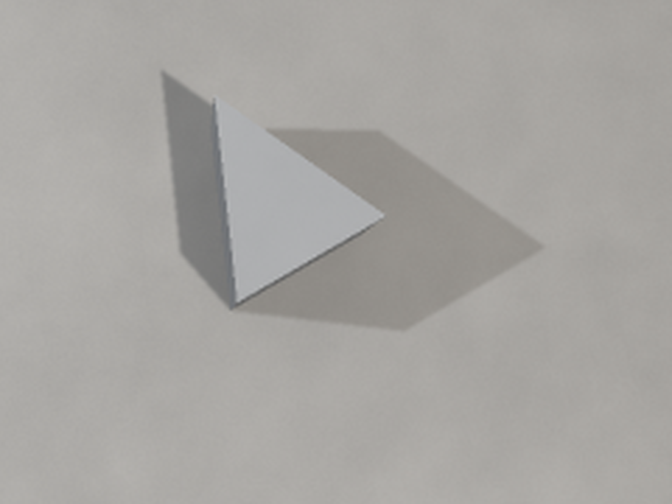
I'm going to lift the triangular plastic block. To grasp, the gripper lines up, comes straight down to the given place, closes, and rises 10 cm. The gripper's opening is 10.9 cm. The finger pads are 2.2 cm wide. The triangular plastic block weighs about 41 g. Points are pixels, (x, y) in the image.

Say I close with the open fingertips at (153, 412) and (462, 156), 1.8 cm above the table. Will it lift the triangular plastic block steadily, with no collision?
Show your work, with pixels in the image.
Way in: clear.
The fingers overlap it by 2.6 cm from their tips.
Width at the pads: 4.1 cm
Once gripped, the pads press on it head-on.
Weight: about 41 g
Center of mass: (272, 214), 1.5 cm horizontally from the middle of where it's gripped
The pads can hold that.
Answer: Yes.
